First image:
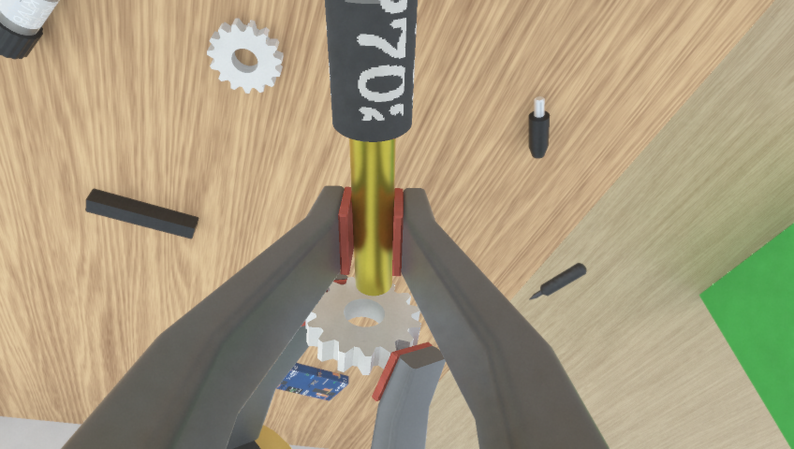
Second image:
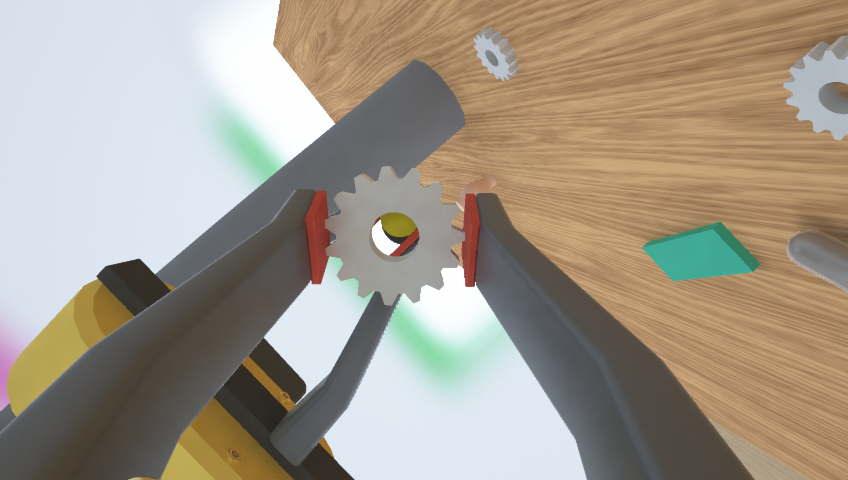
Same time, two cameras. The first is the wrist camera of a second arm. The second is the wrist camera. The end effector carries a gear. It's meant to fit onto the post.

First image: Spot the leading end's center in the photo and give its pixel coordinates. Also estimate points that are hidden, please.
(364, 312)
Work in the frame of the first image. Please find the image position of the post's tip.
(373, 282)
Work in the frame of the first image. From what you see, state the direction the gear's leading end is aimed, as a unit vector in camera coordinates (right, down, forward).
[0.11, -0.85, -0.52]
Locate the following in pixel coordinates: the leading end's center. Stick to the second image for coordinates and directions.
(396, 233)
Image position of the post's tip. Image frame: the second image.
(399, 217)
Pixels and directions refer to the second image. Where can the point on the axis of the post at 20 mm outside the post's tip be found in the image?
(396, 215)
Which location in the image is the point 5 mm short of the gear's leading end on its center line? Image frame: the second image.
(394, 235)
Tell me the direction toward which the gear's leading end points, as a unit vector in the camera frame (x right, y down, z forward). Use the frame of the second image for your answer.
[0.01, -0.16, 0.99]
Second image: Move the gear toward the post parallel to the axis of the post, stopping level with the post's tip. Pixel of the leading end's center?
(397, 233)
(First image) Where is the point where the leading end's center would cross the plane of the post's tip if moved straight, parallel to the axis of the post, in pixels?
(363, 290)
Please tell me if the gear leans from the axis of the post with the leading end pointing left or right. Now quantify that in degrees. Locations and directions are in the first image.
Right, 6°
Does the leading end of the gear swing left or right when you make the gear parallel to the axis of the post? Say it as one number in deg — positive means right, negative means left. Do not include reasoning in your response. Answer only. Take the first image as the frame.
-6
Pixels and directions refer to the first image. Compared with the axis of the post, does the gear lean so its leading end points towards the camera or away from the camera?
Away
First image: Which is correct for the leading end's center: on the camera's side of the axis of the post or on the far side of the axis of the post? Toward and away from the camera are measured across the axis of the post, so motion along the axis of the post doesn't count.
Camera's side
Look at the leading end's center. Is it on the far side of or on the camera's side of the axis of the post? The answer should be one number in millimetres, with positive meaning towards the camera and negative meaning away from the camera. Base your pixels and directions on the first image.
3.3
